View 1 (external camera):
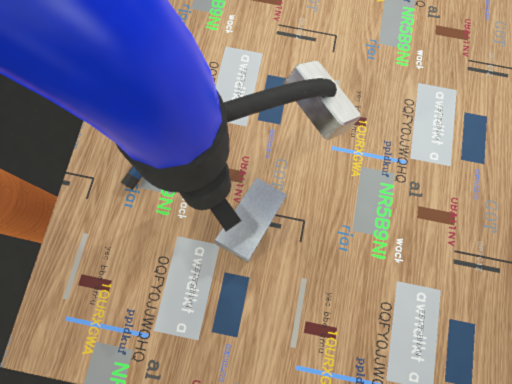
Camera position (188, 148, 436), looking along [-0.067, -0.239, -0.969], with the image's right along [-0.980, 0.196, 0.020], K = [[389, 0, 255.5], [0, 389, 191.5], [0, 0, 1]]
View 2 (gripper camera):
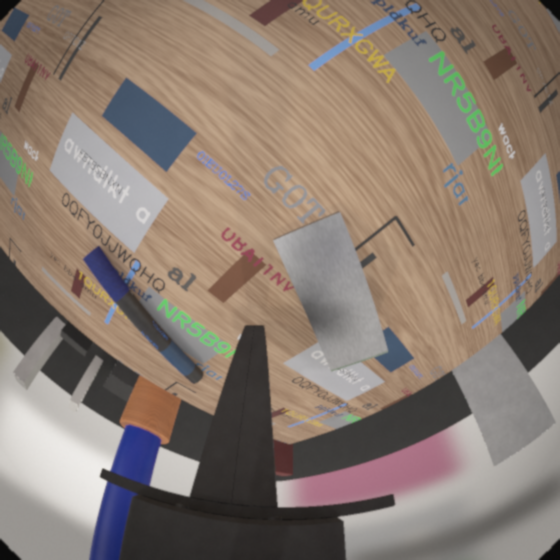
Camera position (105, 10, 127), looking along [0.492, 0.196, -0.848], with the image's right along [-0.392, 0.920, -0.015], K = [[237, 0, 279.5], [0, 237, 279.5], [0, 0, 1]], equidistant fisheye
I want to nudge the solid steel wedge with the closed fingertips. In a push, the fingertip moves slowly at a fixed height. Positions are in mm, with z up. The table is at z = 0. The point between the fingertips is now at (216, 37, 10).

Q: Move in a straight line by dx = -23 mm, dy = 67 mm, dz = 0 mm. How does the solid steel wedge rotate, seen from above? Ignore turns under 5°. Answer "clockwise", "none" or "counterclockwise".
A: counterclockwise
